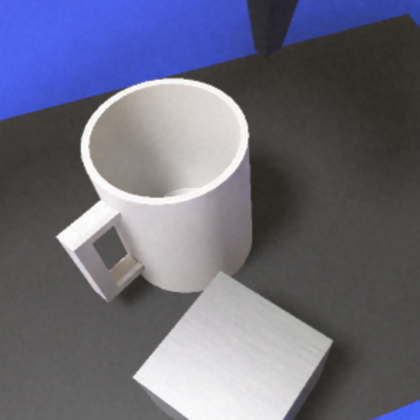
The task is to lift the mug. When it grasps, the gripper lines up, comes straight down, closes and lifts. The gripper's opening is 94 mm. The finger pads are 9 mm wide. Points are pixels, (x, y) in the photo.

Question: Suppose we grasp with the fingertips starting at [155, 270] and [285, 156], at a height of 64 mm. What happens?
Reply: It slips out as the fingers close.
